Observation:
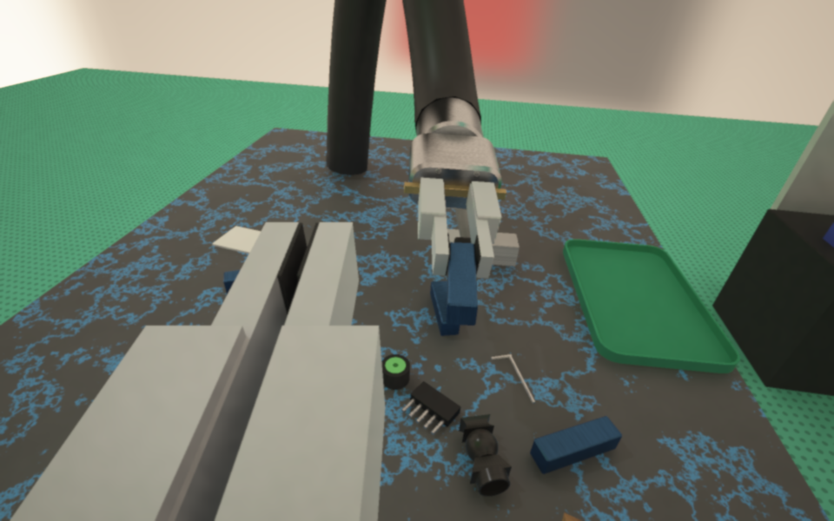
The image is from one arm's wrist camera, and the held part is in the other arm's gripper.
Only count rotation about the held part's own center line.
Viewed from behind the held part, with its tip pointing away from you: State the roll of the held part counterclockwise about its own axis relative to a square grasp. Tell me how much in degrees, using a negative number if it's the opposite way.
-4
